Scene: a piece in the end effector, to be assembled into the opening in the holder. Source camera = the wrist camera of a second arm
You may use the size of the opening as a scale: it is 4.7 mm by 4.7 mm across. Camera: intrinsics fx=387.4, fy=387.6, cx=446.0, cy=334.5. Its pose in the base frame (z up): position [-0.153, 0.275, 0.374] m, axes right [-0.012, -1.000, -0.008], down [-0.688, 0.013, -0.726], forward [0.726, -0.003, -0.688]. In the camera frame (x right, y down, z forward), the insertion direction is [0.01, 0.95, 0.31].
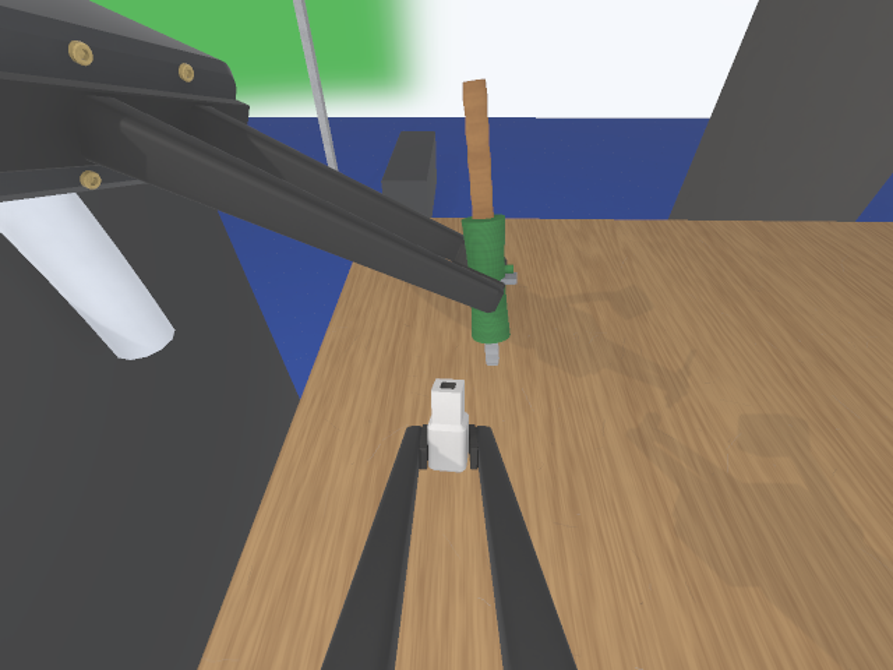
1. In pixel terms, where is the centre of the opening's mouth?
[448, 385]
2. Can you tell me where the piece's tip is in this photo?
[492, 362]
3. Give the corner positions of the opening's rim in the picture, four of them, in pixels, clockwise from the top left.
[442, 382], [456, 382], [454, 389], [439, 388]
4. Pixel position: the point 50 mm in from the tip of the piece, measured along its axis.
[482, 207]
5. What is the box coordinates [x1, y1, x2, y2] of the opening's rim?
[439, 382, 456, 389]
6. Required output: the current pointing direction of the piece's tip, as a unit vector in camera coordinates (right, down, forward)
[0.11, 0.89, 0.44]
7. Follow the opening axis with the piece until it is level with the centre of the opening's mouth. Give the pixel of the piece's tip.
[492, 377]
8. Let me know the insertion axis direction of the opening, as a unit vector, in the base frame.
[-0.43, 0.00, -0.90]
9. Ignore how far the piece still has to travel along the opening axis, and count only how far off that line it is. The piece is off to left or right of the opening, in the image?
Right
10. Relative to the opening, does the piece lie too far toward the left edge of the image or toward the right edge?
It lies too far toward the right edge.
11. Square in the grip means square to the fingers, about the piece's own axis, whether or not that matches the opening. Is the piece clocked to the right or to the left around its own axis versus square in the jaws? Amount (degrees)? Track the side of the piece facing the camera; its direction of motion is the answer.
Unclear from this view: somewhere between 34° left and 19° right. I'd look again from closer, or from another side.
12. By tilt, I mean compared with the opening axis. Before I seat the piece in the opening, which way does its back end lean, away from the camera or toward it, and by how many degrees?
Toward the camera, by 8 degrees.
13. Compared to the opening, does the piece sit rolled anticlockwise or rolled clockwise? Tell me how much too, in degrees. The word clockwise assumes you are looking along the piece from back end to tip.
Unclear from this view: somewhere between 29° clockwise and 23° anticlockwise. A closer look or another angle would help.
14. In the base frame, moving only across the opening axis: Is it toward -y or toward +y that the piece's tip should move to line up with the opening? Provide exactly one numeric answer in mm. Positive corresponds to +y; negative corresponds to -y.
15.0
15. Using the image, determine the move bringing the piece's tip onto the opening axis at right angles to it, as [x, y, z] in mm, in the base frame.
[-4.9, 15.0, 2.3]
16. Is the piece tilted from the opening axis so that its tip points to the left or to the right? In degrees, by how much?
Right, 5°
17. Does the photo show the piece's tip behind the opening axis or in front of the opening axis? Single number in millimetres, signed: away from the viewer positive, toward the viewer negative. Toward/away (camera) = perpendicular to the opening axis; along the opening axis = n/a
6.4
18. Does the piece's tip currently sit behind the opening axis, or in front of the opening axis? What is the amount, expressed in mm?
Behind, 6.4 mm
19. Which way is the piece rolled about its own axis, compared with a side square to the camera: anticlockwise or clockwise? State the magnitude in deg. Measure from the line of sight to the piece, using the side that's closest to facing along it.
Can't tell exactly from this view: probably between 46° clockwise and 6° anticlockwise. I'd look again from closer, or from another side.
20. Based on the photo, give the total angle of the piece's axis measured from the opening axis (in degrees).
10°
